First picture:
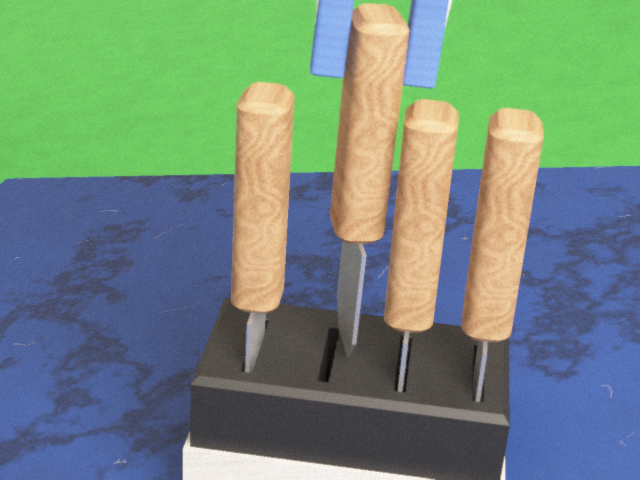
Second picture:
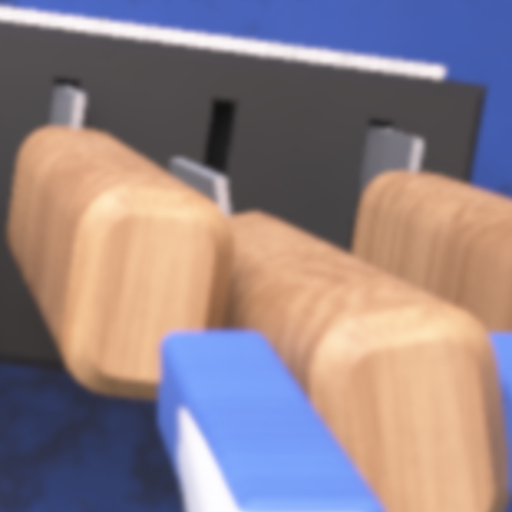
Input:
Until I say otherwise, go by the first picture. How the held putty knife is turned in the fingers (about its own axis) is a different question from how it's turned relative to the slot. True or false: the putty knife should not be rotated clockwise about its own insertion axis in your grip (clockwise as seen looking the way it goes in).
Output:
False
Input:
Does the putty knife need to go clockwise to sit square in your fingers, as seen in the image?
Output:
Yes
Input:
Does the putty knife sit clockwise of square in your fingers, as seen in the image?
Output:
No
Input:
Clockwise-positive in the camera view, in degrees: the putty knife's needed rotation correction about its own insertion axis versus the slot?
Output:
16°
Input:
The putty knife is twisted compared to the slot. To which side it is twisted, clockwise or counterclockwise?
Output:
Counterclockwise
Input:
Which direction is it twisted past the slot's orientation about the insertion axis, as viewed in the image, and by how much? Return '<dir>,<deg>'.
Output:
counterclockwise,16
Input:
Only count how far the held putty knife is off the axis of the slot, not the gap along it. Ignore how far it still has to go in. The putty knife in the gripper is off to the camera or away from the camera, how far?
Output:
Away from the camera, 6.0 mm.
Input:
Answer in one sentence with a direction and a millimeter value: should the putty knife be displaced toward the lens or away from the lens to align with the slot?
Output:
It should be displaced 6.0 mm toward the lens.
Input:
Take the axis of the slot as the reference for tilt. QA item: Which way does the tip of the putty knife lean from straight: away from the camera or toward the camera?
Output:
The tip leans 2° away from the camera.
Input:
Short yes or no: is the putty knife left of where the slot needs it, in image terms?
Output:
No
